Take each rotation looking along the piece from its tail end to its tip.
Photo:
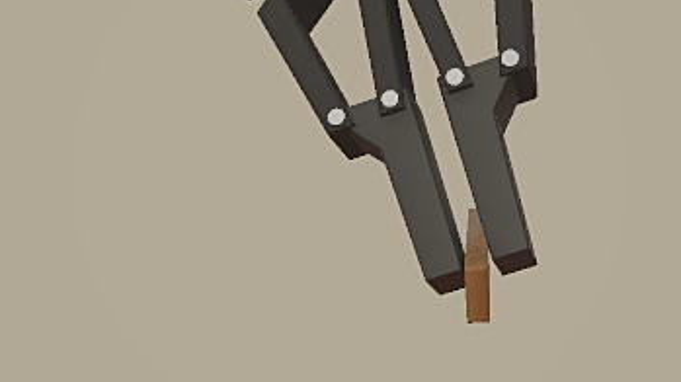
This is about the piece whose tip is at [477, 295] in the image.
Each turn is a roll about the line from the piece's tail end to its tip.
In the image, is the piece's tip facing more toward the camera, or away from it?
Toward
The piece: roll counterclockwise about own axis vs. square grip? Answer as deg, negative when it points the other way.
15
